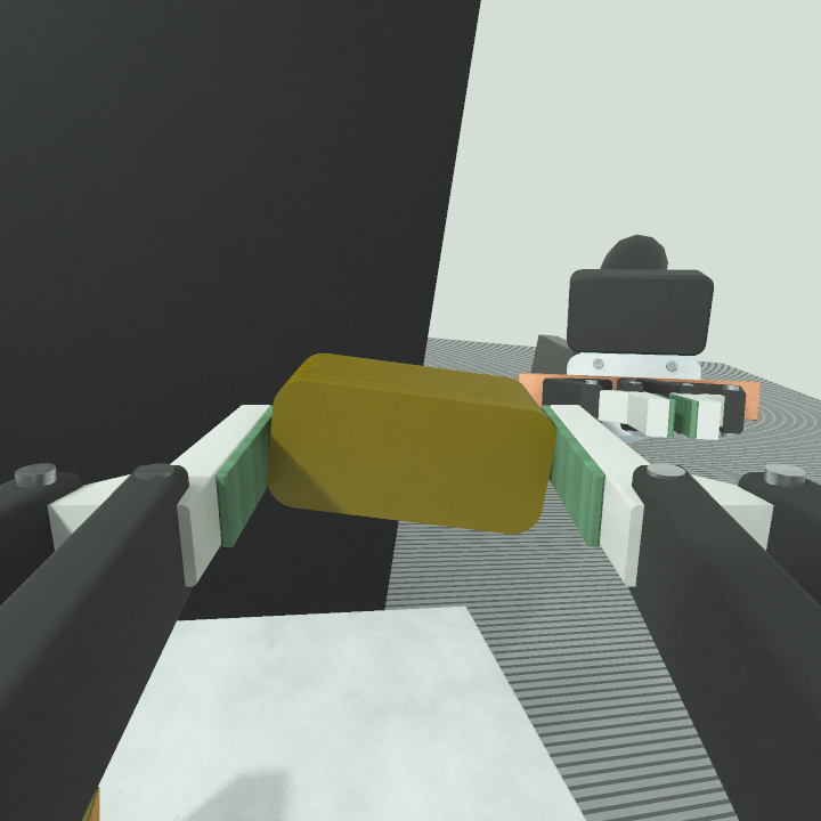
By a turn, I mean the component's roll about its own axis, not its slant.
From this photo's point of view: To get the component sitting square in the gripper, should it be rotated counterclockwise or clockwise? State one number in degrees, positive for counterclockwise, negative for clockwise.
8
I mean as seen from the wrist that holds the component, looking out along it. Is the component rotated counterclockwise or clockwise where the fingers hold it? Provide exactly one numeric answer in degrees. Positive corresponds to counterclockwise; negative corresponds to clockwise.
-8
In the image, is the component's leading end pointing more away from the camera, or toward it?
away
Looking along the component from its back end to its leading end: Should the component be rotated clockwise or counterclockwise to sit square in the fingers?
counterclockwise
